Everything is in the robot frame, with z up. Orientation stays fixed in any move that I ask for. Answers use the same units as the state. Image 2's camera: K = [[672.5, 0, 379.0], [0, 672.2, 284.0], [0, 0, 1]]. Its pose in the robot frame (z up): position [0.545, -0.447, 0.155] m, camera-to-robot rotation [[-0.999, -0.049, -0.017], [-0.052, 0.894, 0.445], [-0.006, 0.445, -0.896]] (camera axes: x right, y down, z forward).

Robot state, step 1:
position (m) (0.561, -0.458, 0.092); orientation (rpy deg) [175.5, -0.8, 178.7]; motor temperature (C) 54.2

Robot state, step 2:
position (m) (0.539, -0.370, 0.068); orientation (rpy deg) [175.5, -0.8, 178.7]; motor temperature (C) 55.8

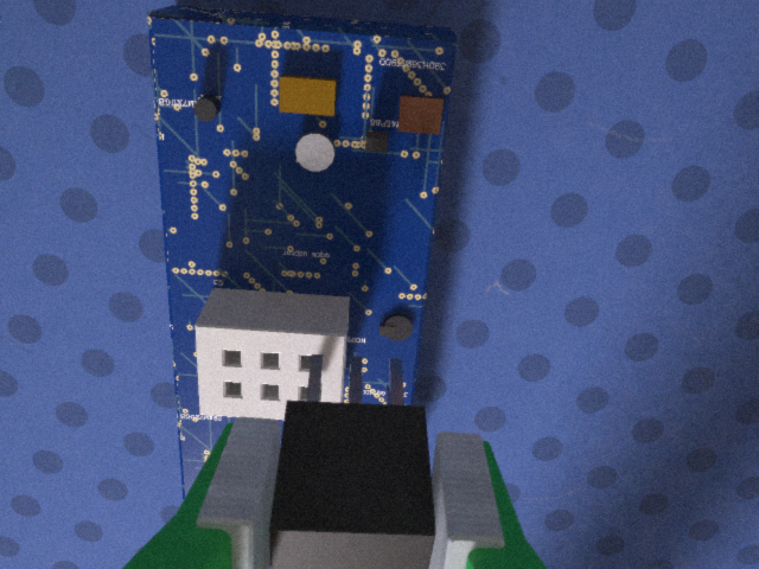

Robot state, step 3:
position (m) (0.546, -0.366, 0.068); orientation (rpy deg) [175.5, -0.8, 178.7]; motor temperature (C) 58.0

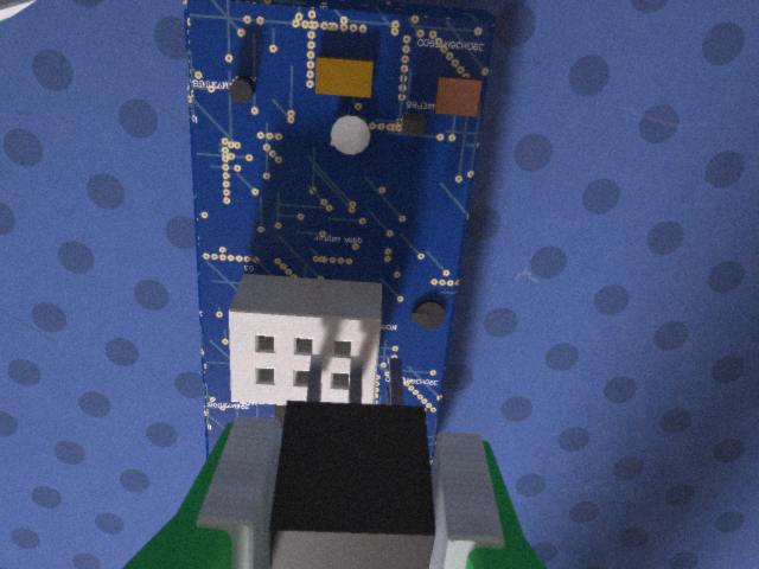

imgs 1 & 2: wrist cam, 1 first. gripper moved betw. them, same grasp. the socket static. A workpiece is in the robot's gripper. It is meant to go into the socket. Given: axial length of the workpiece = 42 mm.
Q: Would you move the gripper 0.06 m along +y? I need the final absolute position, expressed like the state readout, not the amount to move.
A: (0.546, -0.306, 0.068)

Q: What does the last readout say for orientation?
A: [175.5, -0.8, 178.7]

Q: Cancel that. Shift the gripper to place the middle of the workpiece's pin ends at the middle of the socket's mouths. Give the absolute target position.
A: (0.557, -0.367, 0.066)

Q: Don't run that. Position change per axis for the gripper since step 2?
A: (0.007, 0.004, 0.000)
